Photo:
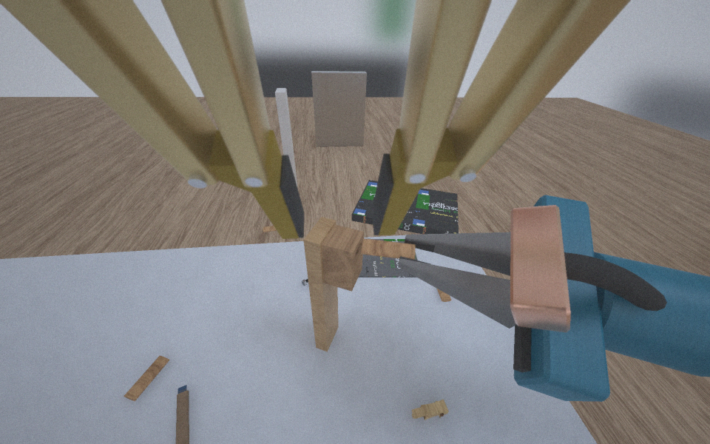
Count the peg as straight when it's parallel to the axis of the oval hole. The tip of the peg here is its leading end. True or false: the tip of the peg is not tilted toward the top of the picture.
True
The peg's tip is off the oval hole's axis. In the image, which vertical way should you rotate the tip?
Up
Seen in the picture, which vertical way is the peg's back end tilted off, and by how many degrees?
Up, 7°
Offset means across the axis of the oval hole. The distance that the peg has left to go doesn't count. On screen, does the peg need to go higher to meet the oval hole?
No
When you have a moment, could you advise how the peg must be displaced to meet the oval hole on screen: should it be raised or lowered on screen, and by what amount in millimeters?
Lowered, 3 mm
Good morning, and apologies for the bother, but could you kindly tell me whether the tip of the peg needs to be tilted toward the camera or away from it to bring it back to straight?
Away
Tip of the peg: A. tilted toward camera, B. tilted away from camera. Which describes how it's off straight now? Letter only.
A
